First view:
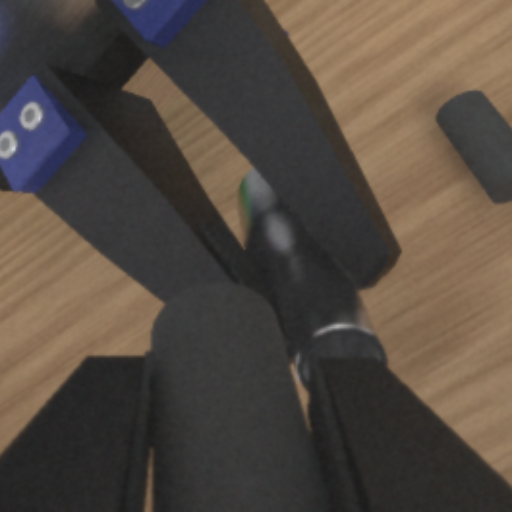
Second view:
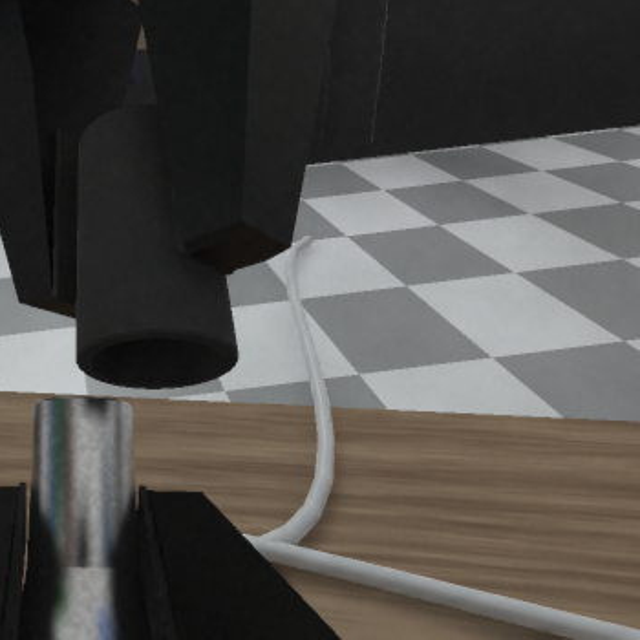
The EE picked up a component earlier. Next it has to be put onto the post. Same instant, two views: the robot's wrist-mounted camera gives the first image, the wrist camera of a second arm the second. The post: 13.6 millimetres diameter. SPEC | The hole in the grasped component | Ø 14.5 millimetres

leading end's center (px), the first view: (214, 334)
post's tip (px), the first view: (342, 366)
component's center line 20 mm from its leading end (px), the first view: (235, 473)
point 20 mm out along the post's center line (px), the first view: (389, 499)
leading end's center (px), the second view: (155, 364)
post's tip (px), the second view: (82, 406)
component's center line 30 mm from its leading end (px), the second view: (141, 159)
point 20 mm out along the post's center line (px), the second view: (82, 274)
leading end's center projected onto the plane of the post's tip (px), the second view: (156, 373)
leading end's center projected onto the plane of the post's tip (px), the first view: (214, 329)
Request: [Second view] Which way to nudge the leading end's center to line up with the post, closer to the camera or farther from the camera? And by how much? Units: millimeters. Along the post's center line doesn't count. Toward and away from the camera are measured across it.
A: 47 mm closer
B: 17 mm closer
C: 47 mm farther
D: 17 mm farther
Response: D
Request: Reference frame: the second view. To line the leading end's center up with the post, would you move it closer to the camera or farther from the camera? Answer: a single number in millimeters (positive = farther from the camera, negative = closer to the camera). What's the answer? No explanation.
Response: 17
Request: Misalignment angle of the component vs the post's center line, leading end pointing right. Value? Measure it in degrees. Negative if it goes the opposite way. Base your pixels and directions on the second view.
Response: 0
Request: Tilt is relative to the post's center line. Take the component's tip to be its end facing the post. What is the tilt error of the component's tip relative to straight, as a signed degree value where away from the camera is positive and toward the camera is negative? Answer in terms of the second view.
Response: -5°
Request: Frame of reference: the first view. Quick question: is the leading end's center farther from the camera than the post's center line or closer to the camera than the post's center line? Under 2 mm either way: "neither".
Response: closer
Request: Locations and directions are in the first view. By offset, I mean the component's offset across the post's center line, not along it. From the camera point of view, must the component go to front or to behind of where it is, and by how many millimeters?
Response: To behind, 10 mm
